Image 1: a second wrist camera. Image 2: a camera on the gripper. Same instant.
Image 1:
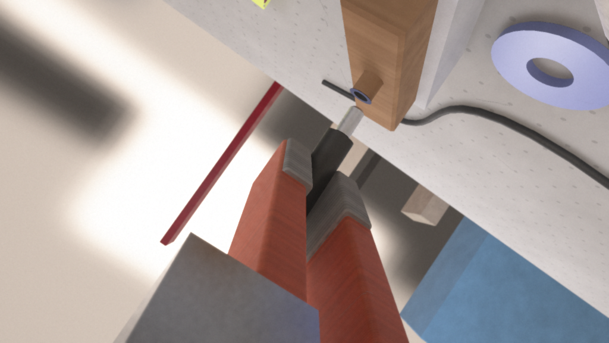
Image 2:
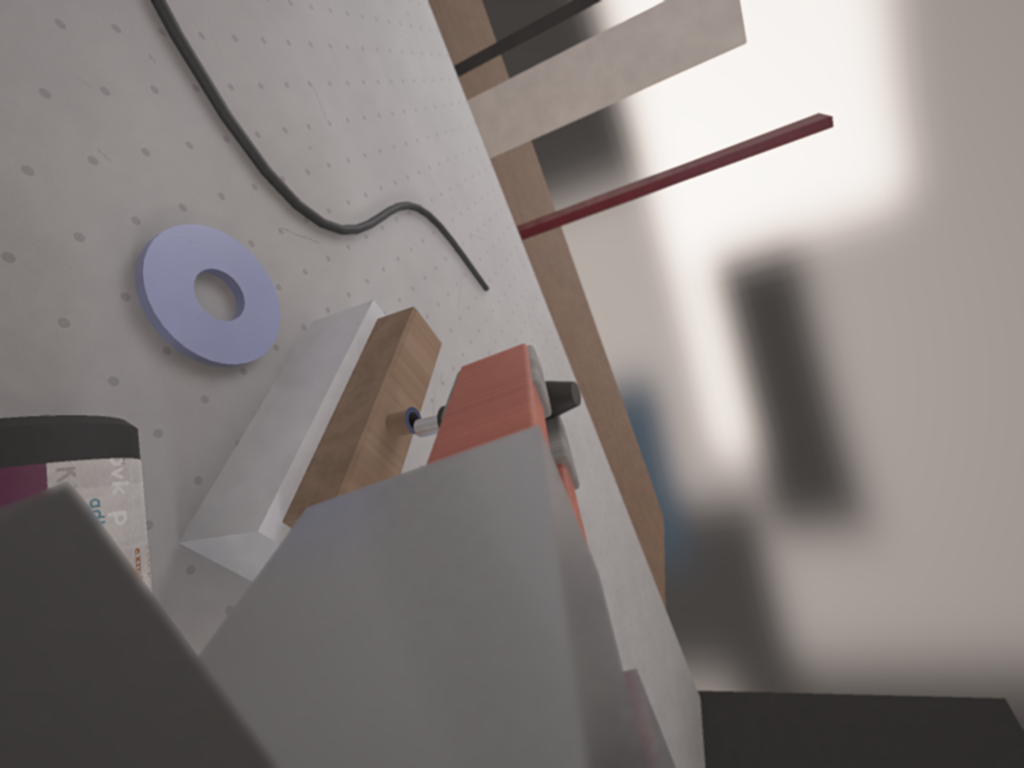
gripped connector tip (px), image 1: [358, 109]
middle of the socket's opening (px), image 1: [360, 96]
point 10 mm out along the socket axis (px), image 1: [344, 119]
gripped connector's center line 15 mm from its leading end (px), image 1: [334, 146]
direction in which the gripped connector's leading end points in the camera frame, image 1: [0.55, -0.83, 0.11]
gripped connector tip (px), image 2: [417, 428]
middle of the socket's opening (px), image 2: [413, 420]
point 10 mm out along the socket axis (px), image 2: [439, 414]
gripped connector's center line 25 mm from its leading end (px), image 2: [487, 413]
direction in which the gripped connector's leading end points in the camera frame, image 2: [-0.87, 0.22, 0.44]
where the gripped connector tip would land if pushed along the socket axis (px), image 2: [400, 432]
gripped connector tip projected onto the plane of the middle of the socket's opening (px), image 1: [369, 93]
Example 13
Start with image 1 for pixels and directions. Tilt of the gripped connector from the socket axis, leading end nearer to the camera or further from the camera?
further
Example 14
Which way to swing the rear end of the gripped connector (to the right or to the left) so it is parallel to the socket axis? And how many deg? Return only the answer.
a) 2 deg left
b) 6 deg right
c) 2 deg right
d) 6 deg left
a
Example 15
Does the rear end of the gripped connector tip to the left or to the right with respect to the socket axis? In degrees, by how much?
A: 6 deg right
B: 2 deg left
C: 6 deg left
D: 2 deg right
D
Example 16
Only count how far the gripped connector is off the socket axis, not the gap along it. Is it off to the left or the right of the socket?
right
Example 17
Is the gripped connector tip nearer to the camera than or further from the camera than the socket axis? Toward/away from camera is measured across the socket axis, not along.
nearer
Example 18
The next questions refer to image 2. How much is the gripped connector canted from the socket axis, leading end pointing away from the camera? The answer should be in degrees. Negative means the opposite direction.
+3
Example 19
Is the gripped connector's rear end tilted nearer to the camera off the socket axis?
yes
